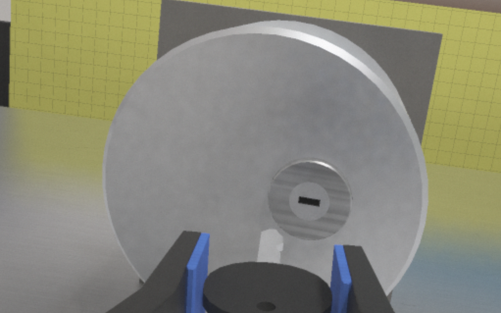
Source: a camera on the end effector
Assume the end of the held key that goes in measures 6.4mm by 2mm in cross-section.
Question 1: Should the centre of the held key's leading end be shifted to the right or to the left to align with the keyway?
right
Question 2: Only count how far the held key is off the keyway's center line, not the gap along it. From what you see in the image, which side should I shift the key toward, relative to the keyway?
The right
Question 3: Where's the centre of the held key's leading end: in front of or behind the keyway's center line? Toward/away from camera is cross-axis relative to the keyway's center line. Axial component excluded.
behind
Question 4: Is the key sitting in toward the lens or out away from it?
out
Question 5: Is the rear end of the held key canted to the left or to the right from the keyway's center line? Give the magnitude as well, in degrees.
right, 5 deg
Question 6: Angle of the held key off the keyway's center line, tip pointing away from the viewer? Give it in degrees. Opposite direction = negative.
+5
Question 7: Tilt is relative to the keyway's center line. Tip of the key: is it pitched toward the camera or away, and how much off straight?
Away, 5°
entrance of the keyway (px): (309, 201)
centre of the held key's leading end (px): (272, 232)
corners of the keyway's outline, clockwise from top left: (298, 196), (320, 199), (319, 206), (297, 203)
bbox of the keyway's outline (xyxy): [297, 196, 320, 206]
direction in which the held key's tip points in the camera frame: [0.07, -0.16, 0.98]
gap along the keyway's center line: 0.015 m
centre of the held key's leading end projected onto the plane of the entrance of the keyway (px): (279, 213)
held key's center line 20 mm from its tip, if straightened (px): (261, 264)
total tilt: 7 deg
